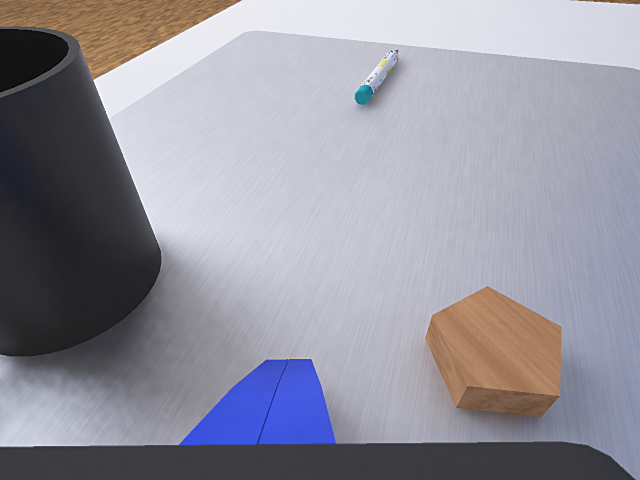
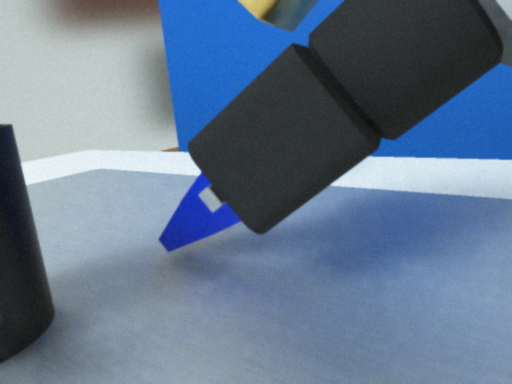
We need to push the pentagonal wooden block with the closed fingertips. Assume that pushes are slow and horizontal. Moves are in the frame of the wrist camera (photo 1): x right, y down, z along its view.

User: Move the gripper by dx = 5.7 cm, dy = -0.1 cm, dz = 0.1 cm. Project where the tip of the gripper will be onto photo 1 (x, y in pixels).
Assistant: (467, 368)

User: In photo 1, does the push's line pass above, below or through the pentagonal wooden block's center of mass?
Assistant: Below it

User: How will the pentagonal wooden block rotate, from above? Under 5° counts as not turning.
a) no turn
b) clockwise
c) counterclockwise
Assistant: c

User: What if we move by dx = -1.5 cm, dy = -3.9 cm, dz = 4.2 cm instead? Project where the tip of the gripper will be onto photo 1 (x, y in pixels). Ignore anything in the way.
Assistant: (262, 246)

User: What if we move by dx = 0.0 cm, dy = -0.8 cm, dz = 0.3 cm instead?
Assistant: (290, 343)
